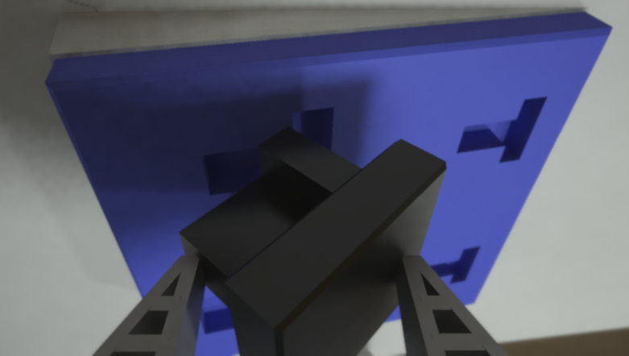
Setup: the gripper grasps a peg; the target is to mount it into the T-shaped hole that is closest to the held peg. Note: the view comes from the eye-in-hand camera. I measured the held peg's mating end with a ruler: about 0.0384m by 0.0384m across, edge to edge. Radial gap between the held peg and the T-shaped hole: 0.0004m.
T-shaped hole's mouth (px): x=269, y=167
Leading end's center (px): x=239, y=209
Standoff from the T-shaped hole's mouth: 15.4 mm
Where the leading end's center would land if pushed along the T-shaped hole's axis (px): x=234, y=173

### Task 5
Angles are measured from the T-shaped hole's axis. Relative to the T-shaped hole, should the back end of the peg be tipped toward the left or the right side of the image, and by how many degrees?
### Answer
Toward the left side, 35 degrees

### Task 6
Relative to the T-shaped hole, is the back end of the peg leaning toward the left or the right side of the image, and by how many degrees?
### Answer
Toward the right side, 35 degrees

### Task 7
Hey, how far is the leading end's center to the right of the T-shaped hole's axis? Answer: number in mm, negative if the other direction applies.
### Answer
-11.0

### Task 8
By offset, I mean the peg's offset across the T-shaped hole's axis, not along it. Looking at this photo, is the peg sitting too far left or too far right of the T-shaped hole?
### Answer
It's sitting too far left.

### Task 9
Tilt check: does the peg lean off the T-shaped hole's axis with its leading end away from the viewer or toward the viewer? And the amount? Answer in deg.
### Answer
Toward, 3°

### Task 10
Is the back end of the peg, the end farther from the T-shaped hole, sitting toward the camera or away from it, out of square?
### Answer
Away from it
